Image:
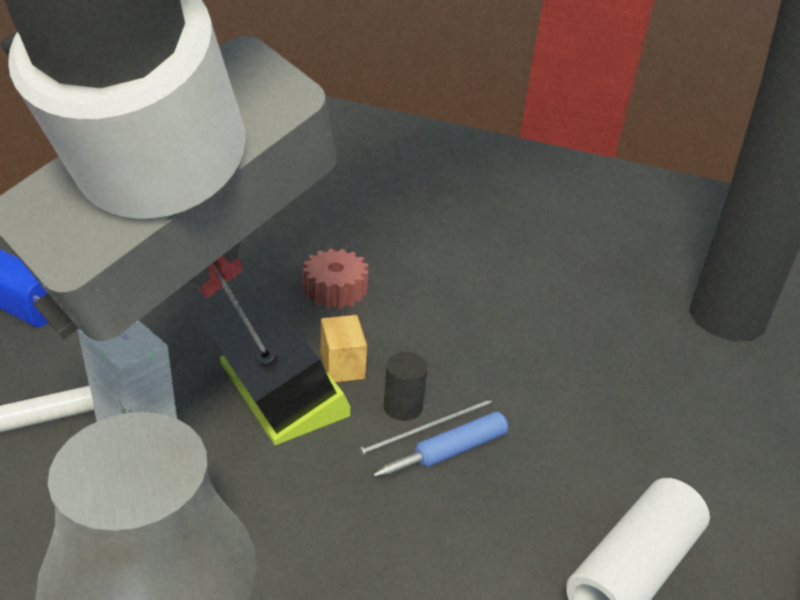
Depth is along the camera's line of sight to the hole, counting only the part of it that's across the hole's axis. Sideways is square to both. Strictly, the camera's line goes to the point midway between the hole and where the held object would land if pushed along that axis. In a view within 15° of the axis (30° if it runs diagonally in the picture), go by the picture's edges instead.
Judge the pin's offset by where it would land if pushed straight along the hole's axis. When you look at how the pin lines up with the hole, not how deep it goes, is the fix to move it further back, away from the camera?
Yes
